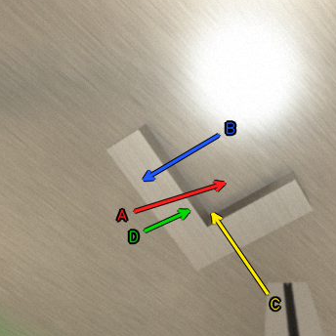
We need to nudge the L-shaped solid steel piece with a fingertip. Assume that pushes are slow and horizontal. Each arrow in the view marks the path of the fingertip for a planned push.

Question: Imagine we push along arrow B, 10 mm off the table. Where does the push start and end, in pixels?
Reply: From [218, 135] to [144, 179]

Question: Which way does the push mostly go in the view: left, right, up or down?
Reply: left

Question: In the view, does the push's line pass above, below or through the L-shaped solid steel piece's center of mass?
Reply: Above it

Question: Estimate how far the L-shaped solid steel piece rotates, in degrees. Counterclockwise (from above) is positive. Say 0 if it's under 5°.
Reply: 24
